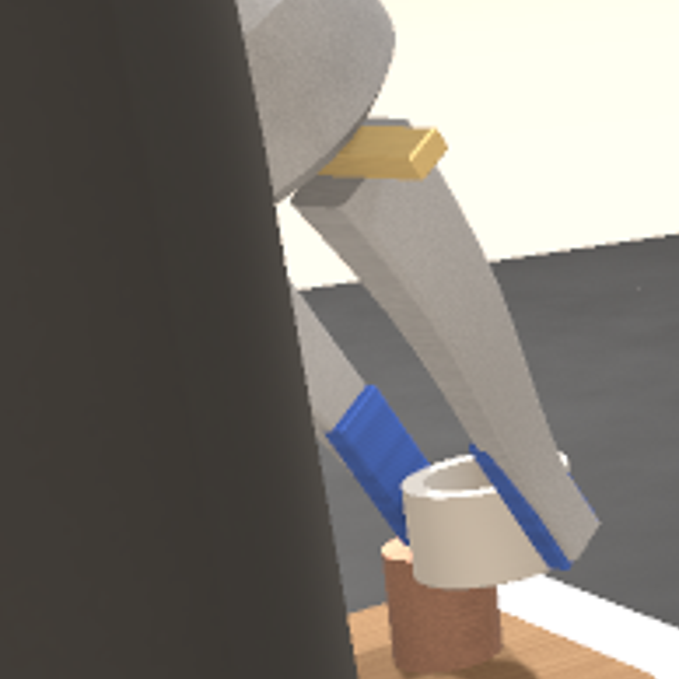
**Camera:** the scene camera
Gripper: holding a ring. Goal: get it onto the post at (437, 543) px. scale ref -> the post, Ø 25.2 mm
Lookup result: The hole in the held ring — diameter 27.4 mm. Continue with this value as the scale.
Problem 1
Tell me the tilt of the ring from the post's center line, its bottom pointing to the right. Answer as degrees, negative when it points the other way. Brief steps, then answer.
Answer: Bottom at (497, 561)
10 mm back along its center line: (491, 518)
If it were straight, that would be at (492, 518)
The difference has a component of 1.6 px to the left
At about 4.58 px/mm, that's 1.6 / 4.58 = 0.3 mm
Its top leans asin(0.3 / 10) = 2° that way, so its bottom points to the right
=> 2
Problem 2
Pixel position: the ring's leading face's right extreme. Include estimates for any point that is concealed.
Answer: (579, 546)
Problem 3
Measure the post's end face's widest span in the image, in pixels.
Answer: 111 px
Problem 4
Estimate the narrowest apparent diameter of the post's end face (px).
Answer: 31 px
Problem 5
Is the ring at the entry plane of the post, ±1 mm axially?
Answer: yes
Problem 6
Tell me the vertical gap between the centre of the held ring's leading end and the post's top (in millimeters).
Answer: 0.8 mm
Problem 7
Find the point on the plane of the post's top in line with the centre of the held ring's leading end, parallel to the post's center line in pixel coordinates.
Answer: (497, 565)
